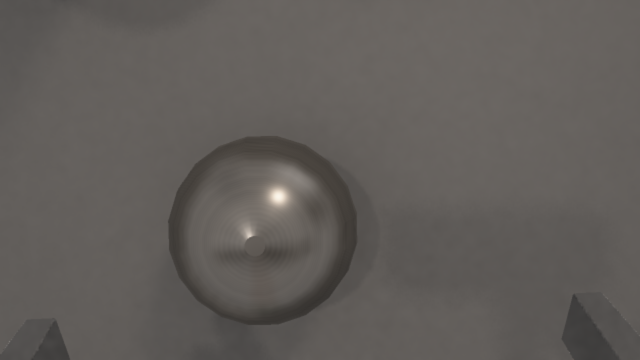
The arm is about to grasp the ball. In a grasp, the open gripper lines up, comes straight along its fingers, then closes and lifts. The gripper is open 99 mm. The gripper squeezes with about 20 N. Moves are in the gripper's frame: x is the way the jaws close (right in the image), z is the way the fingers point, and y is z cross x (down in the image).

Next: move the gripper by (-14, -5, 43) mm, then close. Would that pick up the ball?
Yes.

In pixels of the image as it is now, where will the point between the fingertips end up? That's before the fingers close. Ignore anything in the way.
(258, 201)

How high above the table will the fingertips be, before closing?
36 mm

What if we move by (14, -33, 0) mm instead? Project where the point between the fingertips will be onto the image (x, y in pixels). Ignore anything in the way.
(397, 177)

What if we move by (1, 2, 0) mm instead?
(320, 336)
